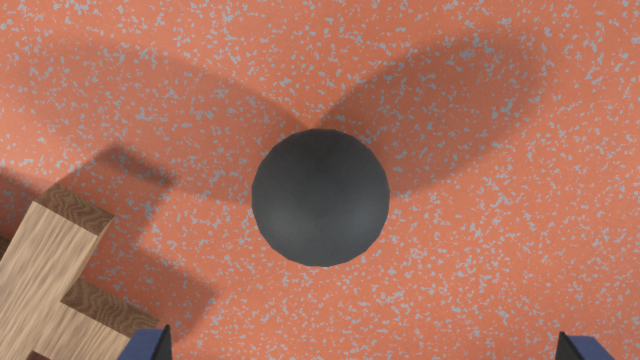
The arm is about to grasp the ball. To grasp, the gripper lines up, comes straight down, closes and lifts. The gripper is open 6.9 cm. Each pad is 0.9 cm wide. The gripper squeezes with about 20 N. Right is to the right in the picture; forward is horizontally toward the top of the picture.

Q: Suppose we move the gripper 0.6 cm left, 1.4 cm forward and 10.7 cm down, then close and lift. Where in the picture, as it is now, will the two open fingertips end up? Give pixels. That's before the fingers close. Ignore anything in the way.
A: (224, 125) and (425, 130)

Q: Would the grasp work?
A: No.

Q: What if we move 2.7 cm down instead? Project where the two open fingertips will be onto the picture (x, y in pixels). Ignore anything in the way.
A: (199, 274) and (509, 280)

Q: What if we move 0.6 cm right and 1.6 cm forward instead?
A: (196, 267) and (599, 274)

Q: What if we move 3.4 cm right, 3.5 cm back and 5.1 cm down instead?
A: (344, 344) and (589, 348)

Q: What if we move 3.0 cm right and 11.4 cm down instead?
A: (327, 160) and (517, 164)
